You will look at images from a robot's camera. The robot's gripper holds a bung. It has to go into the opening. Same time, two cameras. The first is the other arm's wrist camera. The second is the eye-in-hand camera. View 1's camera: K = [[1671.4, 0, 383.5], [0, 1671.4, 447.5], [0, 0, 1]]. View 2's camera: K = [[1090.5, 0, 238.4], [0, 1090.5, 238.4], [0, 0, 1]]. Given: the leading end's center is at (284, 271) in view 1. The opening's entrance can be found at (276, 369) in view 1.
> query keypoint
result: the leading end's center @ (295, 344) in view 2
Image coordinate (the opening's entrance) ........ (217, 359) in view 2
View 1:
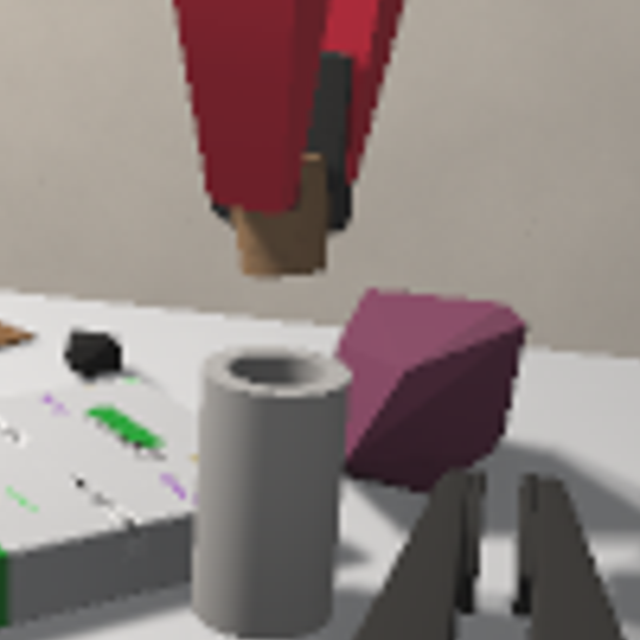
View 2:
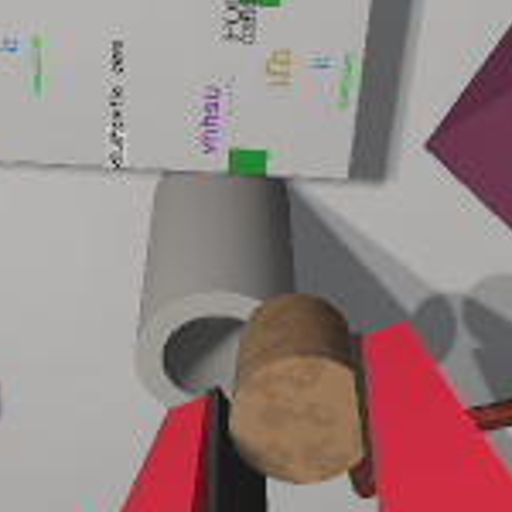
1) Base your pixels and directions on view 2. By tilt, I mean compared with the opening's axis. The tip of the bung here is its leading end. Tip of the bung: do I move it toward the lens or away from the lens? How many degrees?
Toward the lens, 11.5°
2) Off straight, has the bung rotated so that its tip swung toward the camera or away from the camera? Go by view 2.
Away from the camera
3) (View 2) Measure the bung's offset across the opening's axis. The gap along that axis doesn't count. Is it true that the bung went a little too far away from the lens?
No
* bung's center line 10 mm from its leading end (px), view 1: (281, 219)
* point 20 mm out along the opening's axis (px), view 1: (283, 266)
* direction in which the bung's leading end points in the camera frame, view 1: [0.05, 0.97, 0.23]
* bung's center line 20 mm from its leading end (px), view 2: (302, 413)
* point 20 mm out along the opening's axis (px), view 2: (215, 443)
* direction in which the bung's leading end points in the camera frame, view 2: [0.00, -0.37, 0.93]
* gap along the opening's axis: 14 mm
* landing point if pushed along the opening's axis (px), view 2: (291, 290)
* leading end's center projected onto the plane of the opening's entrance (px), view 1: (280, 339)
